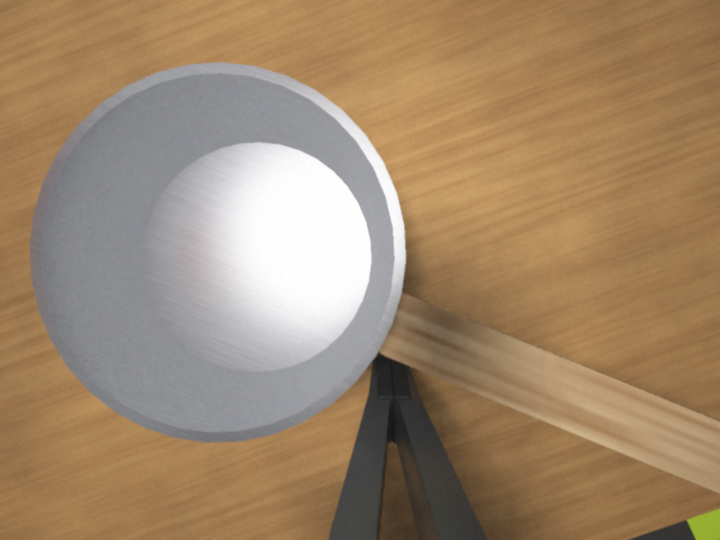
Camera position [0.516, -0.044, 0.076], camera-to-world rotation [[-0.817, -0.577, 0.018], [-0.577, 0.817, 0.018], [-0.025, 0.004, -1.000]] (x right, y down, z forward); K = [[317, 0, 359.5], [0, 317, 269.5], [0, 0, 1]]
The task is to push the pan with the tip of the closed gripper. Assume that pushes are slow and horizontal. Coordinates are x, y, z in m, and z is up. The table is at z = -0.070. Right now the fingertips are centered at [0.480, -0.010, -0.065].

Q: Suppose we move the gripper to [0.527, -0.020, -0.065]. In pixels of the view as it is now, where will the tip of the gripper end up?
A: [316, 297]

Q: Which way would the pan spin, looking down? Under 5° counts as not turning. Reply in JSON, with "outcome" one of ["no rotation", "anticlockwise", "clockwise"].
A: {"outcome": "no rotation"}
